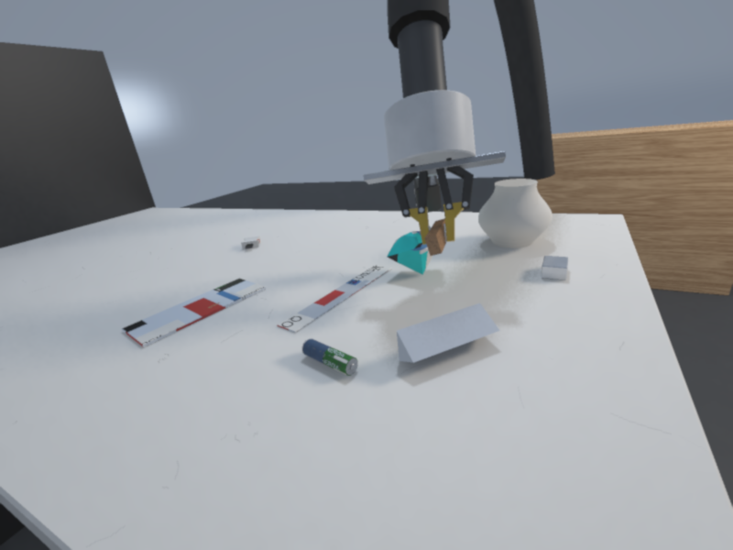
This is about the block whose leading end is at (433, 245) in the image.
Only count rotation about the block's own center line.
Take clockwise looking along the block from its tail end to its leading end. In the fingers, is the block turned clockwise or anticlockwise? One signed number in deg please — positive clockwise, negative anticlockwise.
10

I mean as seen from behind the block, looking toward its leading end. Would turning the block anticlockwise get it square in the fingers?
yes
